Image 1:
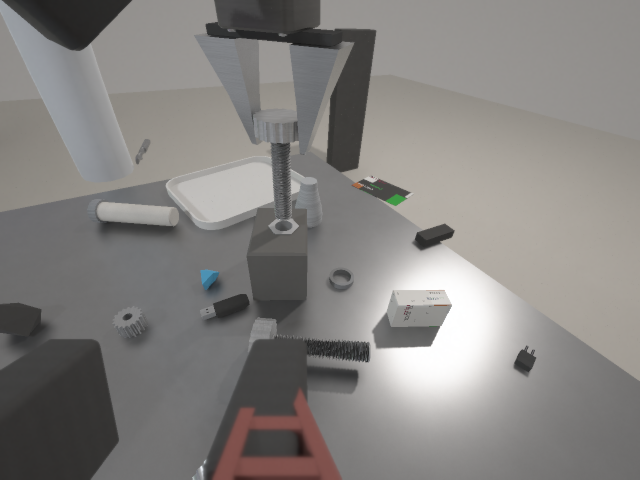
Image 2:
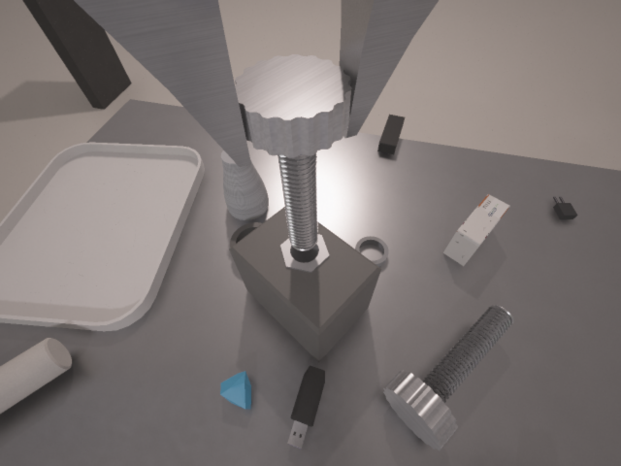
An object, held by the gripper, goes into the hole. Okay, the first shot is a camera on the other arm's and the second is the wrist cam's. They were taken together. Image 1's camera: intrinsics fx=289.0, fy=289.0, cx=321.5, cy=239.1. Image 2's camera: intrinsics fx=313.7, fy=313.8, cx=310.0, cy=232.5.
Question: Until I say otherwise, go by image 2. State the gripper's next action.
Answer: It's lined up and straight, so guide it straight in.
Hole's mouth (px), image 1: (283, 225)
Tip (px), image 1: (283, 216)
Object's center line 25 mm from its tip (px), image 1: (282, 192)
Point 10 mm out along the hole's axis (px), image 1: (283, 217)
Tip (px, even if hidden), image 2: (303, 239)
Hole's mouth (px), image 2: (304, 250)
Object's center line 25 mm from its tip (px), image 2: (301, 211)
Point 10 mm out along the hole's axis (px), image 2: (303, 240)
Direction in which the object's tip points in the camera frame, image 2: [0.02, 0.58, 0.82]
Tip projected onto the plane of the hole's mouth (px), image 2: (304, 249)
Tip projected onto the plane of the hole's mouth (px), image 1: (283, 225)
